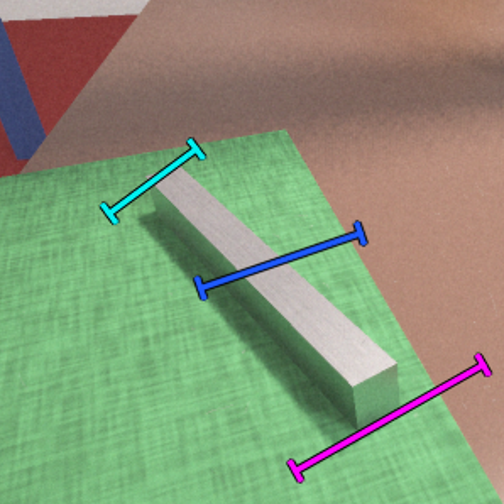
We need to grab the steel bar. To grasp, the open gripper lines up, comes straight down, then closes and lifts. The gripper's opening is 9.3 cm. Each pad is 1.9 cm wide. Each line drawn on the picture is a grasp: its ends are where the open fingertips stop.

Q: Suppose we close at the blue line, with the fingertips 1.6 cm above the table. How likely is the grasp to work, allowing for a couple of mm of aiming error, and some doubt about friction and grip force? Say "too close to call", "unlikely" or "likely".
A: likely
